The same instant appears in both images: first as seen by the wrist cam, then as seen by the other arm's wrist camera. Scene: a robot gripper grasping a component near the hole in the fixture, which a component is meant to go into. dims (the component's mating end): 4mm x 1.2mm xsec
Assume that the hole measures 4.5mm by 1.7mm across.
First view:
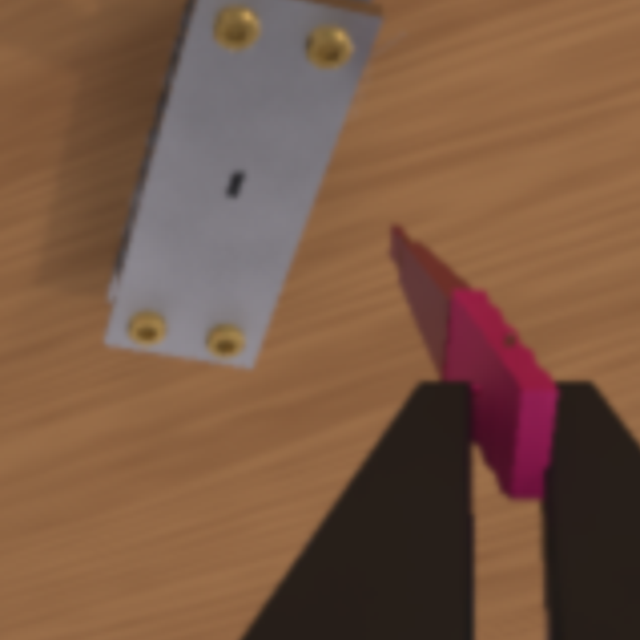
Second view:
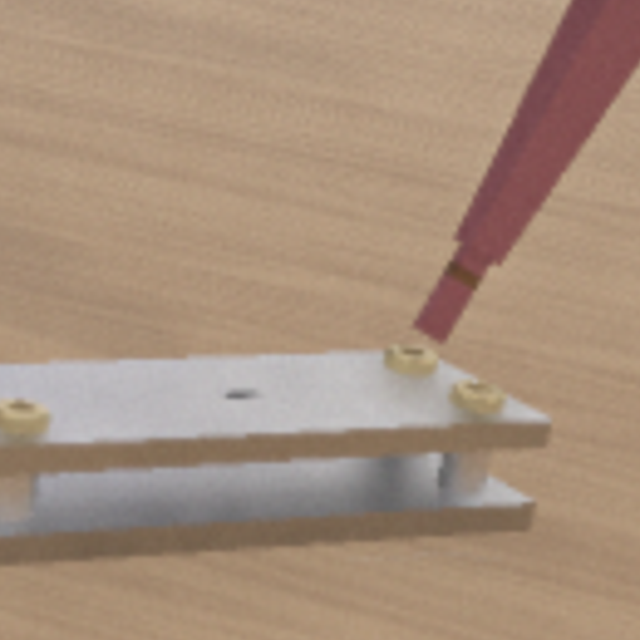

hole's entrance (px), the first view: (235, 184)
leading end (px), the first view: (394, 240)
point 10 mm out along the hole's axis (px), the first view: (234, 234)
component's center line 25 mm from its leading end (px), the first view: (438, 304)
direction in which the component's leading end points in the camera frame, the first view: [-0.24, -0.41, 0.88]
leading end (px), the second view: (427, 335)
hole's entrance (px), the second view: (242, 394)
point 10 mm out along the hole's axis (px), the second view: (257, 300)
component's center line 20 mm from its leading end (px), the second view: (535, 152)
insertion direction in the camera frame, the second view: [-0.10, 0.95, 0.30]
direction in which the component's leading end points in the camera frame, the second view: [-0.49, 0.87, 0.09]
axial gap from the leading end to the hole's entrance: 12.4 mm
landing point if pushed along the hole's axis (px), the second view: (405, 458)
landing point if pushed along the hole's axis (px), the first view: (388, 177)
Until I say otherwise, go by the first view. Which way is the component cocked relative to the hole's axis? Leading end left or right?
left
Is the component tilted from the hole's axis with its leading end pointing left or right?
left
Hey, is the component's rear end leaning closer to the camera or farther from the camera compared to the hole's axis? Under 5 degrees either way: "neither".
closer
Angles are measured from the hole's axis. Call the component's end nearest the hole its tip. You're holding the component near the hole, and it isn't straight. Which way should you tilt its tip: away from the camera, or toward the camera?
toward
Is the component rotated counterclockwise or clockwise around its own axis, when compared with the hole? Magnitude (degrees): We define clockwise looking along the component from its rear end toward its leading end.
Unclear from this view: probably between 3 degrees clockwise and 38 degrees counterclockwise. I'd look again from closer, or from another side.
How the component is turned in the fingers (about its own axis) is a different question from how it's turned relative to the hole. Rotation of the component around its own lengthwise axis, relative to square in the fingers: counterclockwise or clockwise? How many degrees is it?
Hard to tell from this view: probably between 18 degrees clockwise and 23 degrees counterclockwise. I'd look again from closer, or from another side.
